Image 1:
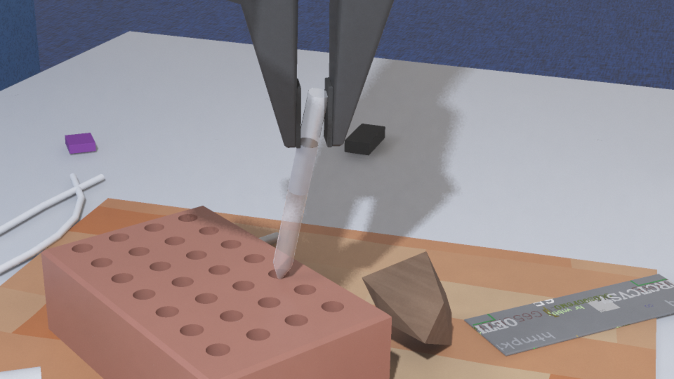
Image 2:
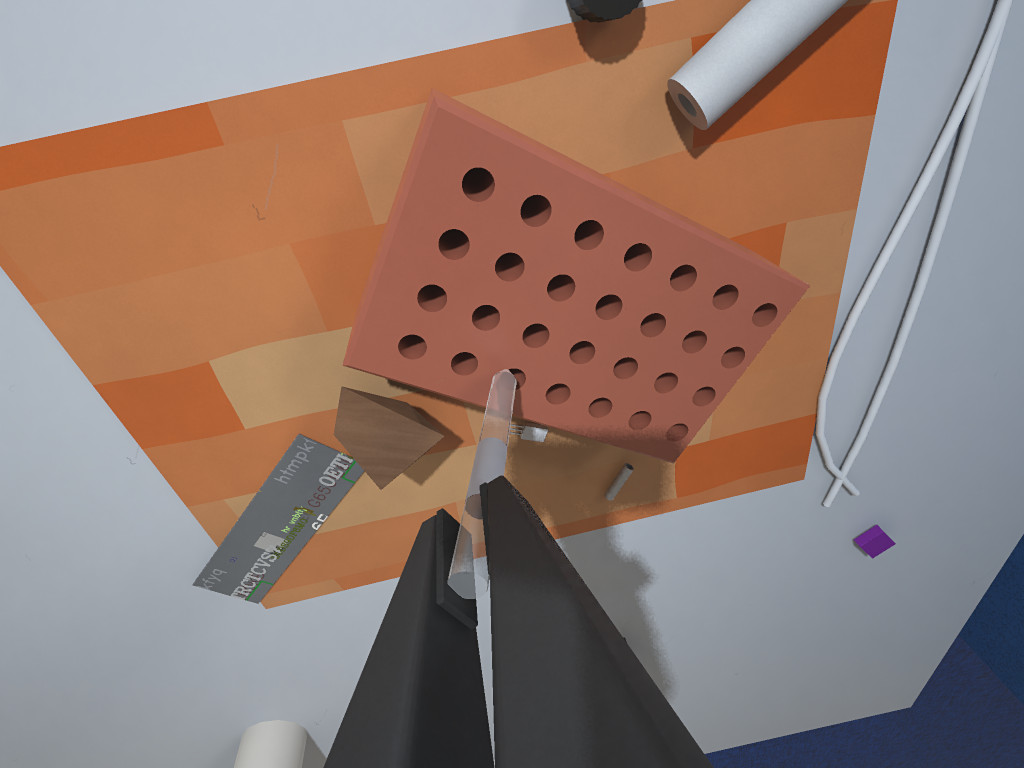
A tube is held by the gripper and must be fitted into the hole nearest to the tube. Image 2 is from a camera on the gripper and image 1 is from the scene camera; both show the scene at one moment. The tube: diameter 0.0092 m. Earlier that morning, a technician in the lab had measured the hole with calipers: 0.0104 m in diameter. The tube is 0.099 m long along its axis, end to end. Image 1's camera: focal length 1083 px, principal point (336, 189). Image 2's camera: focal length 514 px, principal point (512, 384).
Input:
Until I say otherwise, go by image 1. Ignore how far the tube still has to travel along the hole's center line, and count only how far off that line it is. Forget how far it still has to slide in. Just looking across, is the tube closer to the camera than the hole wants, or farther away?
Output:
closer

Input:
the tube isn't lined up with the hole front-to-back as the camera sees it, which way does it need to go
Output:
back, away from the camera

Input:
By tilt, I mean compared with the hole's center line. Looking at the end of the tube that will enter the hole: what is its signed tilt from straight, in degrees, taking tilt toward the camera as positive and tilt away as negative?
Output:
-8°

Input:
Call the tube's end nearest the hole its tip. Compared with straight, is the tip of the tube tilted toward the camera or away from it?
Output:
The tip is tilted 8° away from the camera.

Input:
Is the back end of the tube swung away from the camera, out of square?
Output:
No

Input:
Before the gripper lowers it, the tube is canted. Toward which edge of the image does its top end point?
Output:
Right

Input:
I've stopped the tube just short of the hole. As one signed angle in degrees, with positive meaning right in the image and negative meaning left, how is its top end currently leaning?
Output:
10°

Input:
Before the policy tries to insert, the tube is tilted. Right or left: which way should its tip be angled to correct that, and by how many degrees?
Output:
Right, 10 degrees
